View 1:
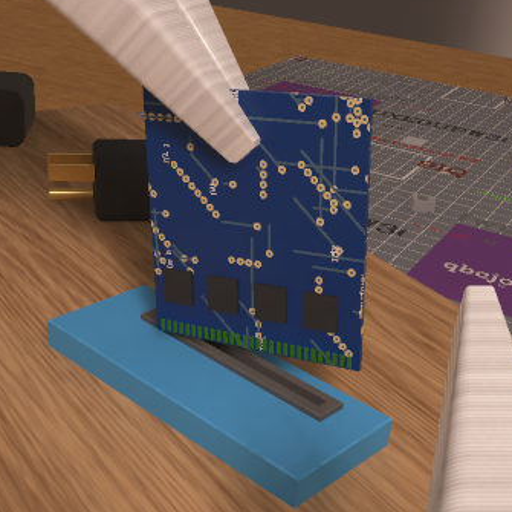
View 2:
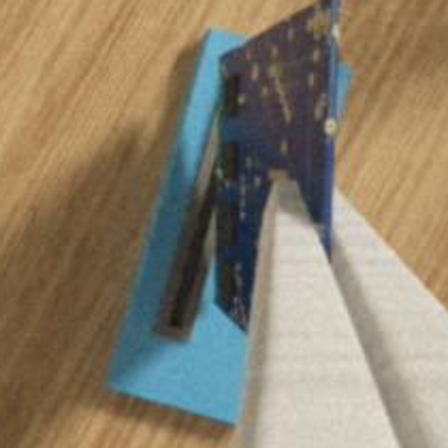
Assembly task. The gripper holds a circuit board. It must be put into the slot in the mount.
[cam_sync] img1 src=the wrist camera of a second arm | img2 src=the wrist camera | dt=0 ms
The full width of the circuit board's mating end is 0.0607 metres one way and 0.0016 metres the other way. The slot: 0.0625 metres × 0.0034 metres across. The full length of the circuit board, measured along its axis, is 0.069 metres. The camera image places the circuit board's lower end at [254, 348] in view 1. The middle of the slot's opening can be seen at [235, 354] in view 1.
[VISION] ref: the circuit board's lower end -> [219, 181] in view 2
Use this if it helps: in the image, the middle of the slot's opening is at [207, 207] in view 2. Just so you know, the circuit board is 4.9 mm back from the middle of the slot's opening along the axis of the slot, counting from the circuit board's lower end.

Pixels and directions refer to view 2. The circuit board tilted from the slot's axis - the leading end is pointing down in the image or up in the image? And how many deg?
up, 7°
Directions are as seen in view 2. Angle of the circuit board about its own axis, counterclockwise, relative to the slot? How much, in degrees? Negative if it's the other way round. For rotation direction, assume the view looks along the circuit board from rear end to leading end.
+16
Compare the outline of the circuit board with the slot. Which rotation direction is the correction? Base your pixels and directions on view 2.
Clockwise
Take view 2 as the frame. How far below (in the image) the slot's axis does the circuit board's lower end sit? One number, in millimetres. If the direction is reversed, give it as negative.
-6.2
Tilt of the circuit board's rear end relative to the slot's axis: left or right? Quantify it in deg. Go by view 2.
left, 1°
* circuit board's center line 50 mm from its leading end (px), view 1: [251, 168]
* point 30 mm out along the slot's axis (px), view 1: [244, 256]
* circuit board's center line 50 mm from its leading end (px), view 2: [285, 195]
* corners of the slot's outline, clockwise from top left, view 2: [234, 88], [247, 91], [180, 329], [167, 325]
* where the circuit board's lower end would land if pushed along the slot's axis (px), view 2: [214, 183]
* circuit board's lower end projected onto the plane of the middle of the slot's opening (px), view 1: [252, 364]
